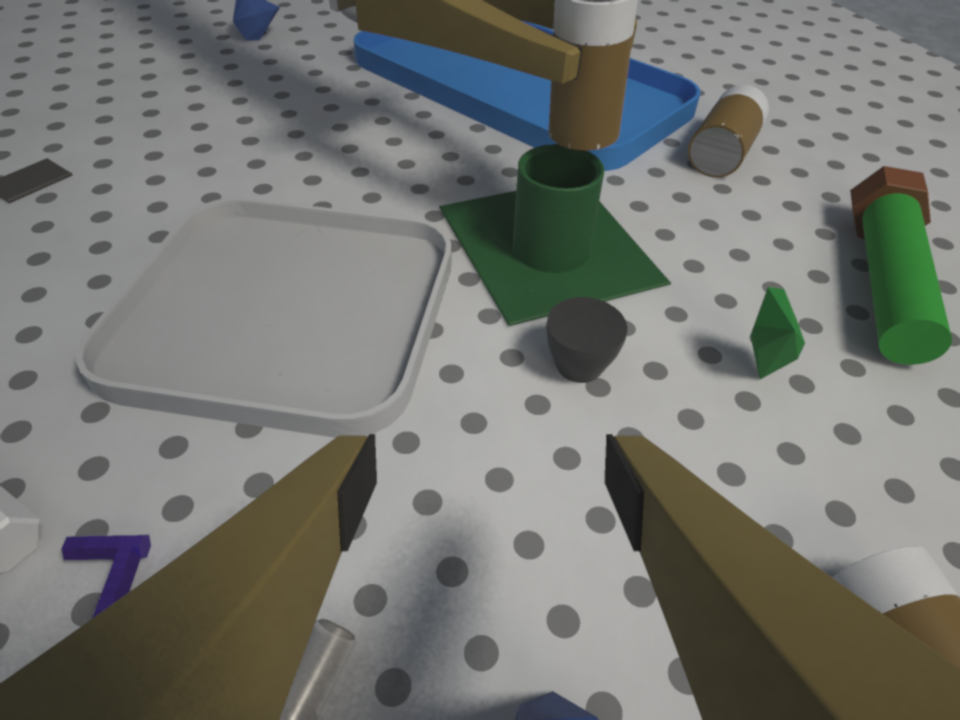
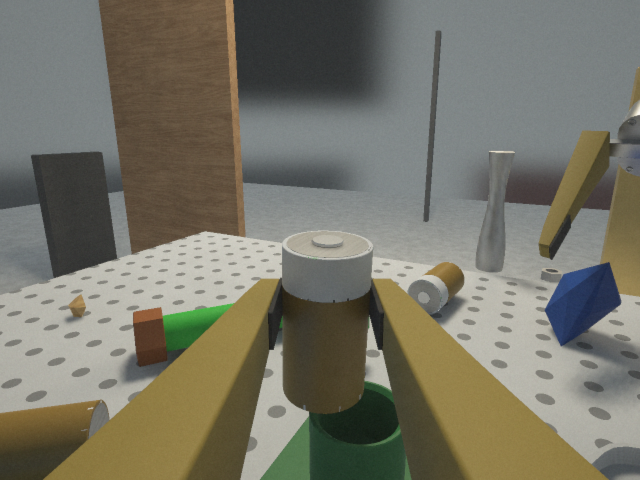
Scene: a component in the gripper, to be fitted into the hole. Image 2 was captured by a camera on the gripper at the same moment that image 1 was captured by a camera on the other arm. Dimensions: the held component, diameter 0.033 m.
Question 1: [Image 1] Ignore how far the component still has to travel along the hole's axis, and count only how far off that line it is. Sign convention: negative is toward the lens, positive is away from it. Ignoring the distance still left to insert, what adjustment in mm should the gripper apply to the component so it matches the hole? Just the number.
-12
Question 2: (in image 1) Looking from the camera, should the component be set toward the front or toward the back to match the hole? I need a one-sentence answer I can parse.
It should be set toward the front.
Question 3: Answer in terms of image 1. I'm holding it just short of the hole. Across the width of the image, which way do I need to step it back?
To the left.
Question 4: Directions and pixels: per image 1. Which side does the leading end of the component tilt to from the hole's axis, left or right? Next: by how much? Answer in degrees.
Right, 3°
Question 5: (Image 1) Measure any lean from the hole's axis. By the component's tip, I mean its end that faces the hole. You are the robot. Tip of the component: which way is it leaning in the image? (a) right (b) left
a
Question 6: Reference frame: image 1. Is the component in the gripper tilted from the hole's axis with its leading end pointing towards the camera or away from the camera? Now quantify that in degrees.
0°
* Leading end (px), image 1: (583, 133)
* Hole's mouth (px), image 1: (561, 165)
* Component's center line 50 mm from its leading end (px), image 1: (594, 18)
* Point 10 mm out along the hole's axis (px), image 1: (563, 146)
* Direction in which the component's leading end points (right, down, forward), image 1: [0.02, 0.68, 0.74]
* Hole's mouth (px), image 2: (358, 409)
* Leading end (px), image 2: (323, 385)
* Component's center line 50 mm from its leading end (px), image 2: (326, 271)
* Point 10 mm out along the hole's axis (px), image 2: (358, 388)
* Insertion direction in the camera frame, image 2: [0.00, 0.97, 0.26]
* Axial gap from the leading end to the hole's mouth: 11 mm
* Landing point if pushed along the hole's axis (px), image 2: (323, 408)
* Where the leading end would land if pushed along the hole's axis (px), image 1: (580, 154)
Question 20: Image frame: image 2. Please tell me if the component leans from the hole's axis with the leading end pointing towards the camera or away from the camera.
Away
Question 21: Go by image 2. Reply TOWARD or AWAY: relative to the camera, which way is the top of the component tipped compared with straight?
TOWARD
